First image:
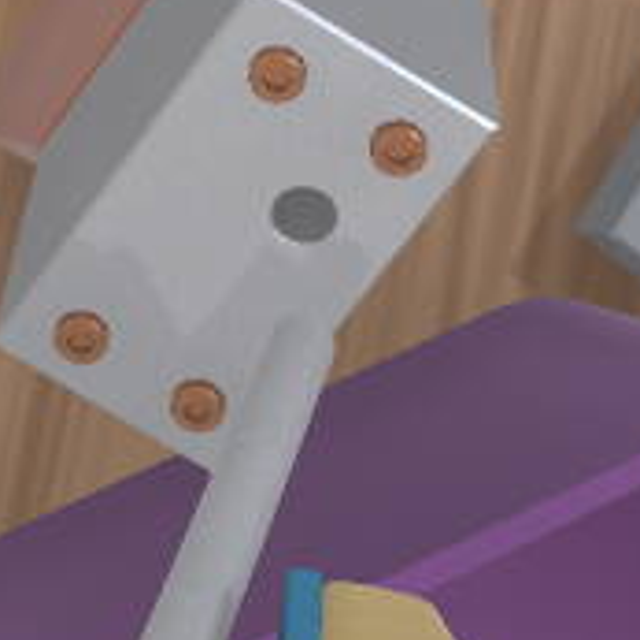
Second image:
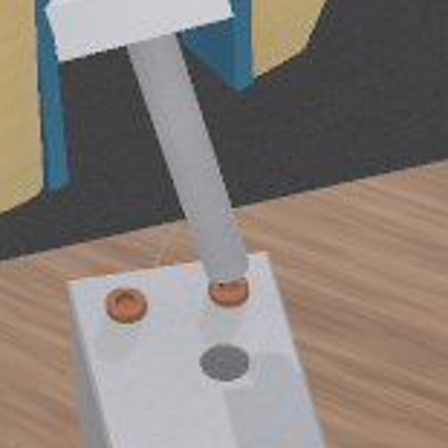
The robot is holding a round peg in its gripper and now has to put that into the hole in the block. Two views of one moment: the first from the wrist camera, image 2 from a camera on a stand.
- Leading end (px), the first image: [303, 342]
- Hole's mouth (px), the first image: [303, 216]
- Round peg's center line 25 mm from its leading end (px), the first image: [208, 579]
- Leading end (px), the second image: [226, 264]
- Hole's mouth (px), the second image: [225, 362]
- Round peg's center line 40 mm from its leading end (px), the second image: [143, 17]
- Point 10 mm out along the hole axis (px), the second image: [222, 299]
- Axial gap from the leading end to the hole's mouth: 15.4 mm
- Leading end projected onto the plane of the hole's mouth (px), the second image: [230, 361]
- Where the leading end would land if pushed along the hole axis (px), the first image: [309, 220]
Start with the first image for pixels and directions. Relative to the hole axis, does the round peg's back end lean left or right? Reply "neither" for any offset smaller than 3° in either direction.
Left
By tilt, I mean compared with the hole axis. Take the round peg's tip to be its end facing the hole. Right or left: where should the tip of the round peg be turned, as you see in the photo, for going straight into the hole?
left
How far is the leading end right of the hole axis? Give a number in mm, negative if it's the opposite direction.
+0.5
